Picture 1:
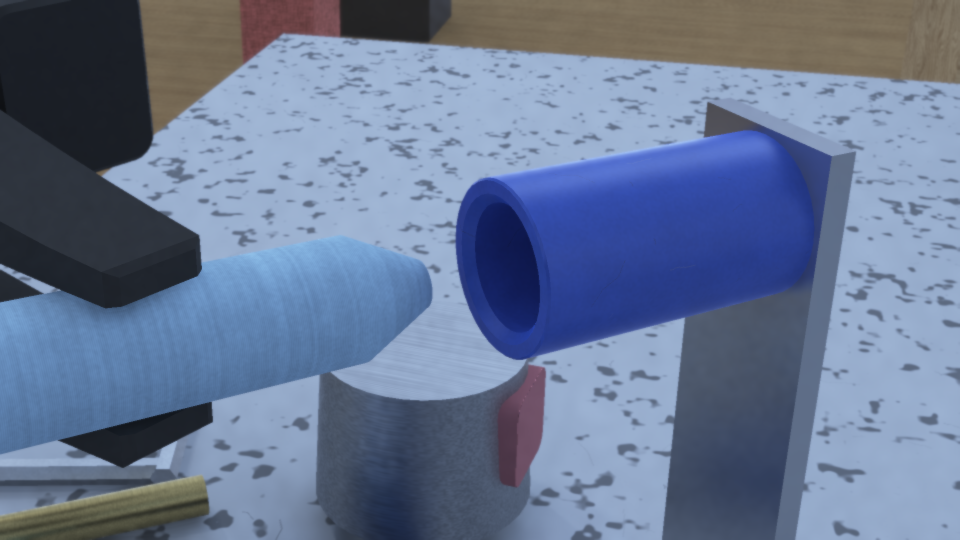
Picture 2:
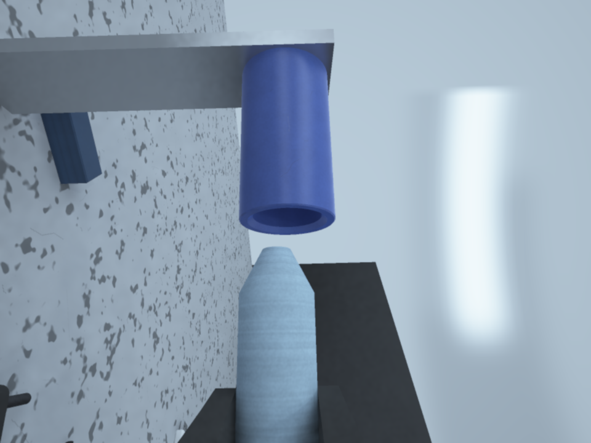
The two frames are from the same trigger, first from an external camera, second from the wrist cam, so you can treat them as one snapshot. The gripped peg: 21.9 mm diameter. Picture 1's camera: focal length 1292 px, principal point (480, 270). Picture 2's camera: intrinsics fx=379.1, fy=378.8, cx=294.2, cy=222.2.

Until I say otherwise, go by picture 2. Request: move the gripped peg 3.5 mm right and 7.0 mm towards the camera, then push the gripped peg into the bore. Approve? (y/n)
No. That move goes the wrong way. Move the gripped peg 3.5 mm right and 7.0 mm away from the camera. Then guide it straight in.
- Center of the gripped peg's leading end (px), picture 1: (421, 283)
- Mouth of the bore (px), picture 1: (499, 269)
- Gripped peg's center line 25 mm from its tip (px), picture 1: (284, 314)
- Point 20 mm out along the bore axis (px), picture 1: (393, 293)
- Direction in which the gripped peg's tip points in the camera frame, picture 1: [0.87, -0.19, 0.46]
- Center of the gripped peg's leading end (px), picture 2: (276, 249)
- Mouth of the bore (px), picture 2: (287, 221)
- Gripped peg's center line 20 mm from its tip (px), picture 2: (276, 317)
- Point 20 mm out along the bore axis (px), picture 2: (288, 282)
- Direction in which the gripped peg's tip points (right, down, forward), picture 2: [-0.02, -0.95, 0.31]
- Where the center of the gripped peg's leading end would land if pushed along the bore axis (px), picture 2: (276, 214)
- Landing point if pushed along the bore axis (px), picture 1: (477, 271)
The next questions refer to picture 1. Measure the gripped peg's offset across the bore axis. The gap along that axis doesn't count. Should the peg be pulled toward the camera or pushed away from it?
pulled
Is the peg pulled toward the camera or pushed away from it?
pushed
